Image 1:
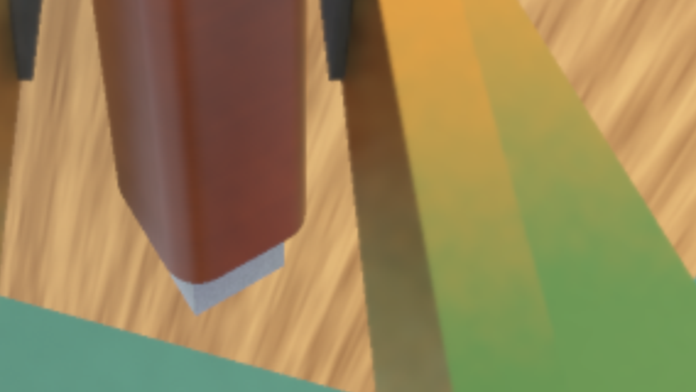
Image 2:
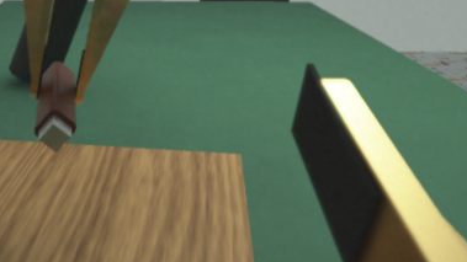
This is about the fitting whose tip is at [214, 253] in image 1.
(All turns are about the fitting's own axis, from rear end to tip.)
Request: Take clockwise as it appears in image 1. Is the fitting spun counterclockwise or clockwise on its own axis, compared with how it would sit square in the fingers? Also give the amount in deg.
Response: 29° counterclockwise
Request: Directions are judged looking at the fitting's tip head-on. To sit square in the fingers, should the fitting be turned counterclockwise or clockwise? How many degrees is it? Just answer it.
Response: 29° counterclockwise
